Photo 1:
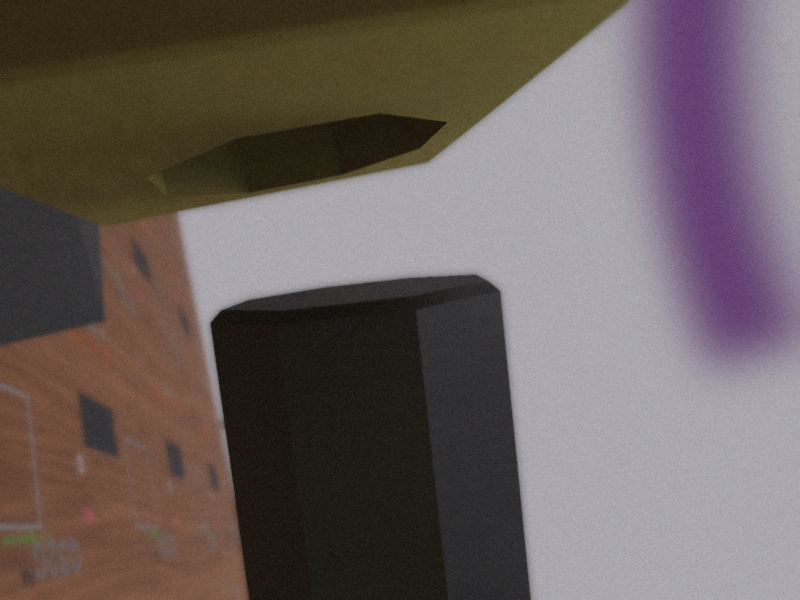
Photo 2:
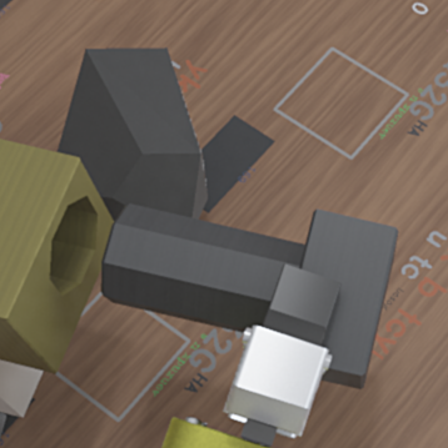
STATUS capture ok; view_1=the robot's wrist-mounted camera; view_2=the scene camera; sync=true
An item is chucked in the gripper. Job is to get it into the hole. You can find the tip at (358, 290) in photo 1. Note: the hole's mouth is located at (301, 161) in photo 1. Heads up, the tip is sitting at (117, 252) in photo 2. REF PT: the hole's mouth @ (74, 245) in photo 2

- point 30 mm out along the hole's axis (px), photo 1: (359, 409)
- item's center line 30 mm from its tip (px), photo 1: (387, 532)
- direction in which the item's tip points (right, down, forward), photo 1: [-0.11, -0.99, -0.09]
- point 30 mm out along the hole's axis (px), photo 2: (158, 266)
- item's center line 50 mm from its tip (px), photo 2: (264, 286)
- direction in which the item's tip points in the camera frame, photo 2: [-0.97, -0.23, -0.02]
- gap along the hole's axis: 16.2 mm
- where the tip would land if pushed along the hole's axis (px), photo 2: (71, 241)
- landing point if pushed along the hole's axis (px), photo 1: (327, 156)
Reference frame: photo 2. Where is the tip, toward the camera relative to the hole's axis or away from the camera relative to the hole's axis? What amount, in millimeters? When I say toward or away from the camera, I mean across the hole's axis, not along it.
toward, 2.9 mm
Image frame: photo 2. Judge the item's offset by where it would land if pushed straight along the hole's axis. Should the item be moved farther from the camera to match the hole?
Yes
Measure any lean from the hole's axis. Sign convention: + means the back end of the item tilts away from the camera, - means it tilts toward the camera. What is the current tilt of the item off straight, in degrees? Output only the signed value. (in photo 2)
+7
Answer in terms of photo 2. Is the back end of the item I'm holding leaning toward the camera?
No.
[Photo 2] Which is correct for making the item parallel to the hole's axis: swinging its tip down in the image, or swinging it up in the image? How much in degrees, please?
up, 1°
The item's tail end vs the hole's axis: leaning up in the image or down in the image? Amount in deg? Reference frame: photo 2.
up, 1°
